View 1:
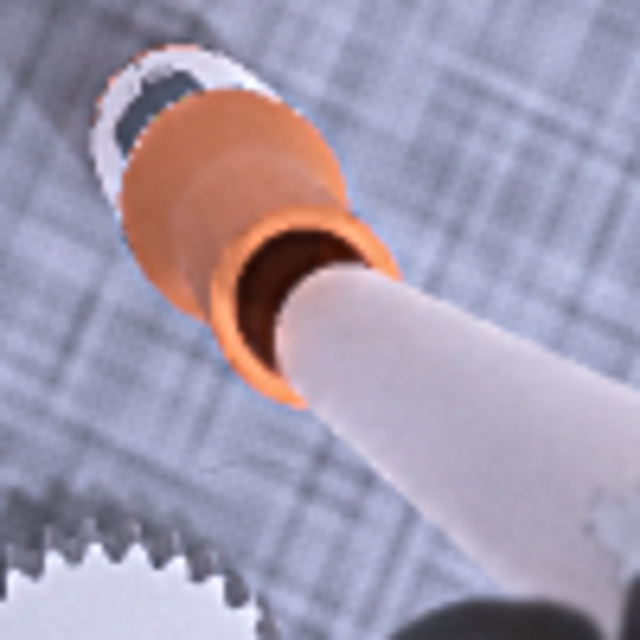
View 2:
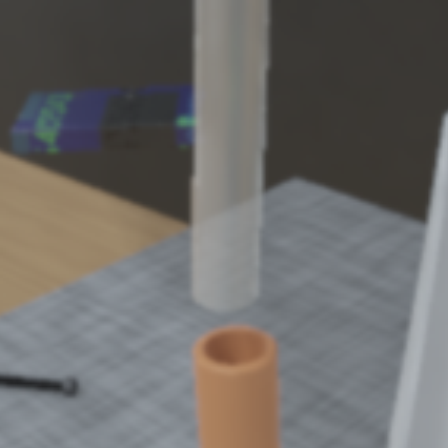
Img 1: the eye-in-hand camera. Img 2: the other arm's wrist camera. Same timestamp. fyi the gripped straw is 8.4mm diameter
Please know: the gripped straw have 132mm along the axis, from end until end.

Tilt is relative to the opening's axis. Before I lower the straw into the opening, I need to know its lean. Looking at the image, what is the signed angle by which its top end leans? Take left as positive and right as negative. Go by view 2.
-4°
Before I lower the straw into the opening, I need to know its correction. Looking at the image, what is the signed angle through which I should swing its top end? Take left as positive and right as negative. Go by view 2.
4°
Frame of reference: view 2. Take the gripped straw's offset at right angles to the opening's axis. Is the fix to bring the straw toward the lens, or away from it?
Away from the lens, 0.9 mm.
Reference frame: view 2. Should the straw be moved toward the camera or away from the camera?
away from the camera
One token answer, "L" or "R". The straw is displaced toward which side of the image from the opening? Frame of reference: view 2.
L
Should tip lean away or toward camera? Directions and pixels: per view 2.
toward
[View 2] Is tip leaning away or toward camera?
away
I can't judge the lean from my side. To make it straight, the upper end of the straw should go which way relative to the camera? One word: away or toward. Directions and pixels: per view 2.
away
